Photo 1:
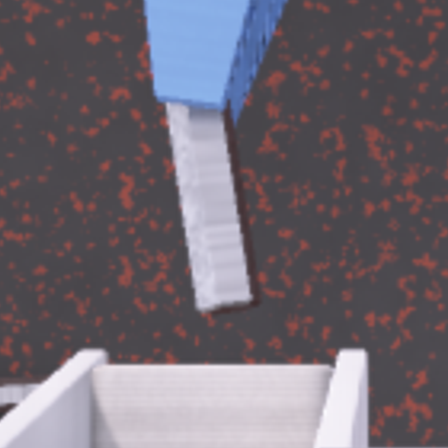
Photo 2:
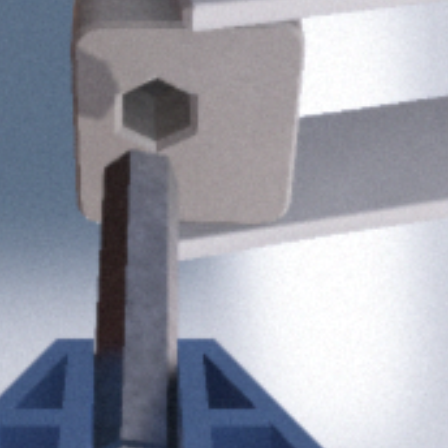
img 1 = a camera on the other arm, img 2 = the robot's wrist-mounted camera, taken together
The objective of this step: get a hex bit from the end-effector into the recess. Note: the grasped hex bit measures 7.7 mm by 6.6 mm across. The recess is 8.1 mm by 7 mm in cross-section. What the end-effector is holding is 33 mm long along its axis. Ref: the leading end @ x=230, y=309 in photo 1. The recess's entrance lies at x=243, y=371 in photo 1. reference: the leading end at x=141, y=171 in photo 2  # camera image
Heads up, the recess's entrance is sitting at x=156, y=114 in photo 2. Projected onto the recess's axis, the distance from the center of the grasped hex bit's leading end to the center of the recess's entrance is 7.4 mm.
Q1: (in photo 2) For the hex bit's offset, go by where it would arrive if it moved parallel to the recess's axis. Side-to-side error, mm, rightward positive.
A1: -1.6 mm

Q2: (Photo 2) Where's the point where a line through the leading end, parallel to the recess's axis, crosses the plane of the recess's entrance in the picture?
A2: x=141, y=127

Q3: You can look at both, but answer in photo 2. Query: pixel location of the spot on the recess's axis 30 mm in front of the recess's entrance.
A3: x=160, y=320

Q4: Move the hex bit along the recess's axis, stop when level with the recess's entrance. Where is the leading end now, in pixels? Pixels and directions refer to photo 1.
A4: x=230, y=372

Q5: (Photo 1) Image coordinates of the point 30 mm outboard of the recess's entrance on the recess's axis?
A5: x=242, y=115

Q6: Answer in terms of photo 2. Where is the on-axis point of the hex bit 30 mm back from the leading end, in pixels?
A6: x=134, y=431

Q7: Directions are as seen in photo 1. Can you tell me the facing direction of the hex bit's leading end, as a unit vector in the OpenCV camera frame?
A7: [0.16, 0.99, -0.04]

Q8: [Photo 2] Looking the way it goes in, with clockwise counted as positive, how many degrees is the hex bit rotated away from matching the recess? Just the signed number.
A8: -15

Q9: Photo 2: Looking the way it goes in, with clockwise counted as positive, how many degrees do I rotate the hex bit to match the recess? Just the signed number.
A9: +15

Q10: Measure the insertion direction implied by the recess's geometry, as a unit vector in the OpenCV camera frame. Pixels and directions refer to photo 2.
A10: [0.00, -0.66, 0.75]

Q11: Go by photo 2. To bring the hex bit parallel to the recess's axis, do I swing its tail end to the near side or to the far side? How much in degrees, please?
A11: Near side, 9°

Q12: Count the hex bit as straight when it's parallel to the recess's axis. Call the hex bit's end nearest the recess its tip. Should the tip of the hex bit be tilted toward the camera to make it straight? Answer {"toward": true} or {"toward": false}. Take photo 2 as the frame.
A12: {"toward": false}

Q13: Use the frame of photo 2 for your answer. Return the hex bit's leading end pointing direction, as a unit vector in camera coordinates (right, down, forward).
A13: [0.02, -0.77, 0.64]

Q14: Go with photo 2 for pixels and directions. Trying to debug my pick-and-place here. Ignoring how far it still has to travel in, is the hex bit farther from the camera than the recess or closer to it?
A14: Farther

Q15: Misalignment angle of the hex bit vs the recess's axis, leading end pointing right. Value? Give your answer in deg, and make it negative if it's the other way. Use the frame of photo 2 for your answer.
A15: 1

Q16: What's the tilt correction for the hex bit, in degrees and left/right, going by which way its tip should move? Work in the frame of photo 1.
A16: 9° left

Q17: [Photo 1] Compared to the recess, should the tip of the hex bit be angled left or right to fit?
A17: Left.
